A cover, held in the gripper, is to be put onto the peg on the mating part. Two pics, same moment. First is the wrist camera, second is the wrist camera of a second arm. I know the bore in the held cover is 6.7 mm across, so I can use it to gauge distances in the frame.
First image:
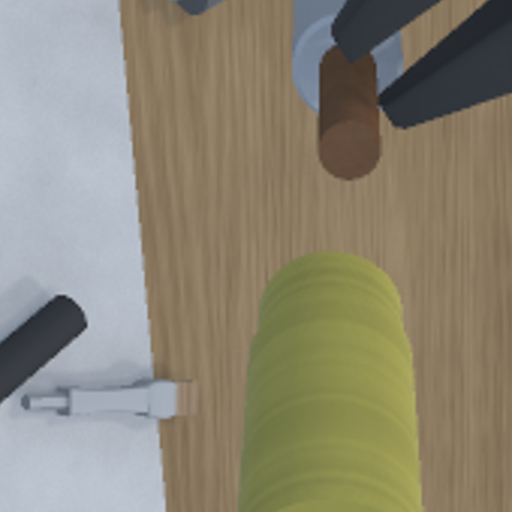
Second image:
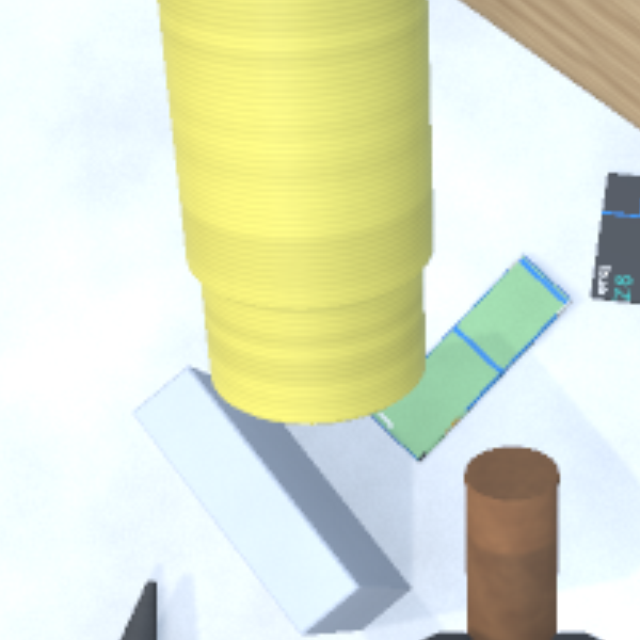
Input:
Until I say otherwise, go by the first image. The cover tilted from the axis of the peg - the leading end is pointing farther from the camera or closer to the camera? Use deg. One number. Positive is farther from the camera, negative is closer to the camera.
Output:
0.0
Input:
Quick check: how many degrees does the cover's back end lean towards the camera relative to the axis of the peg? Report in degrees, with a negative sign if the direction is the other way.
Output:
0.0
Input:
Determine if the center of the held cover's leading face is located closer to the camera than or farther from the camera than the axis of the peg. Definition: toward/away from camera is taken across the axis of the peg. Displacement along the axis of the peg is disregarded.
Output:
Farther
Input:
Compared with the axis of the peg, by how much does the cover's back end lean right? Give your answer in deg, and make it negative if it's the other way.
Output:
-0.1
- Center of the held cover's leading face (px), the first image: (330, 313)
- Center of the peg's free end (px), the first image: (349, 151)
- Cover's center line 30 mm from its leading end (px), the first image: (330, 489)
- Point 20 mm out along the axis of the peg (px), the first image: (351, 255)
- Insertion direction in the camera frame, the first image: [0.00, -0.70, 0.72]
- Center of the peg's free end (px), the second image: (511, 472)
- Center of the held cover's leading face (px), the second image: (319, 368)
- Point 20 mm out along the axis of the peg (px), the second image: (511, 195)
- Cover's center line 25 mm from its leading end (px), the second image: (296, 32)
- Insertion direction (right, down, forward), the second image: [0.00, 0.86, 0.51]
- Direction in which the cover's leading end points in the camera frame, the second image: [0.00, 0.86, 0.51]
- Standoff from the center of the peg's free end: 0.9 mm
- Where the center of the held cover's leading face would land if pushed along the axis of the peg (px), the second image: (320, 378)
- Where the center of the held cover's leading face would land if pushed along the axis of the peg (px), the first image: (330, 309)
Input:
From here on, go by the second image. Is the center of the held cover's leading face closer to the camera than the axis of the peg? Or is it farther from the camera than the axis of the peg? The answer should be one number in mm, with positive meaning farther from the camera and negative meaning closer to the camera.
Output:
12.7
